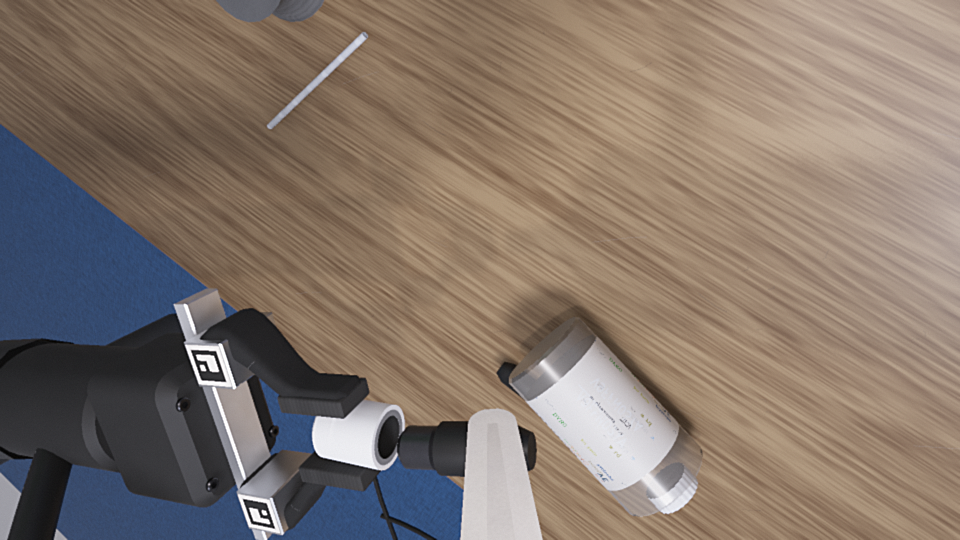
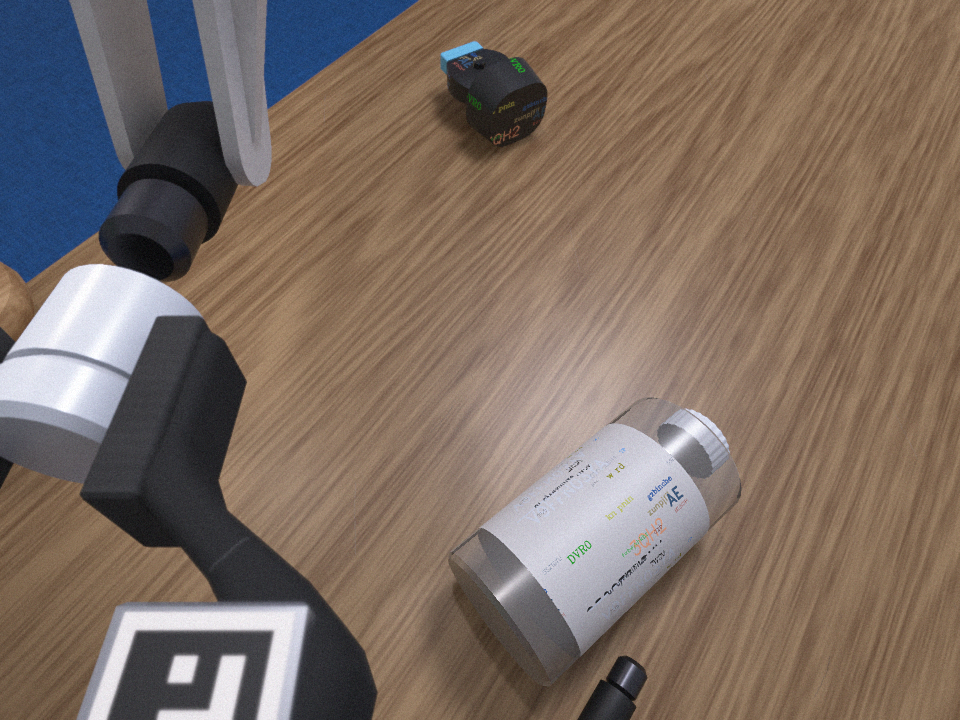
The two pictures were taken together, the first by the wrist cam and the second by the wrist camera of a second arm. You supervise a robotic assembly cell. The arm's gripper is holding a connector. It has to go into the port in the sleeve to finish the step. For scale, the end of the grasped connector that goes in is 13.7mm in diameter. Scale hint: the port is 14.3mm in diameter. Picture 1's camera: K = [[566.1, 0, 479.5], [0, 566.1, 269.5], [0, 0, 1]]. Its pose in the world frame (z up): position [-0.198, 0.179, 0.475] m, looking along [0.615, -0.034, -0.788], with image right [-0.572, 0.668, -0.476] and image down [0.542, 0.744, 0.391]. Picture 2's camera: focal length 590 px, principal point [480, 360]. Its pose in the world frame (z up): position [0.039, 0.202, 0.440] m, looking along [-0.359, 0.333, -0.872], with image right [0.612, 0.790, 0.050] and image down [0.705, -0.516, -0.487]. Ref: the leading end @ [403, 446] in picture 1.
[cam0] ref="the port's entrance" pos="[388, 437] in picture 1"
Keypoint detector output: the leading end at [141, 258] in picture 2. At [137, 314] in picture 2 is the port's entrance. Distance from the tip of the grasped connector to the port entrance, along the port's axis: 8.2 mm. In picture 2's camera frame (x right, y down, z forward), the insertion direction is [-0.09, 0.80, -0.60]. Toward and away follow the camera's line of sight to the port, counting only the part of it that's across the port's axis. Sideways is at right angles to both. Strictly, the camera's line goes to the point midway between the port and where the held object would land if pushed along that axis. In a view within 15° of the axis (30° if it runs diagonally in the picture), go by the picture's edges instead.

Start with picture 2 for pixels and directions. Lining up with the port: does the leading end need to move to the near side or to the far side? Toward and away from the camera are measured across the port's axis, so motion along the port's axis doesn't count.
Far side
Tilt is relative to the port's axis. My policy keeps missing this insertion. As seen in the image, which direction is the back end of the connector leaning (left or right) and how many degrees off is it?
Left, 2 degrees
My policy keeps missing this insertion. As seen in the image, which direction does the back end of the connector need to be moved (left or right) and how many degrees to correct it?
Right, 2 degrees
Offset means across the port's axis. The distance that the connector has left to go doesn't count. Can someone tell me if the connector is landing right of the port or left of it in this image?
It's landing left of it.
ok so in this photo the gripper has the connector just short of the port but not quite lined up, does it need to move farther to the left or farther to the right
farther to the right
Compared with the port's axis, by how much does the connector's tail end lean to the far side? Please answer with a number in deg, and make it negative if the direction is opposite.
+8
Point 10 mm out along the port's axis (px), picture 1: [415, 442]
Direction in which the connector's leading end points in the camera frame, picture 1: [-0.94, 0.08, 0.33]
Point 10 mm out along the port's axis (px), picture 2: [163, 269]
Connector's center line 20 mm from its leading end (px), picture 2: [180, 188]
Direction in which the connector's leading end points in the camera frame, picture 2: [0.03, 0.75, -0.67]
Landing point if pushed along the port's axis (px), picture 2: [117, 295]
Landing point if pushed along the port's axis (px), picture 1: [382, 442]
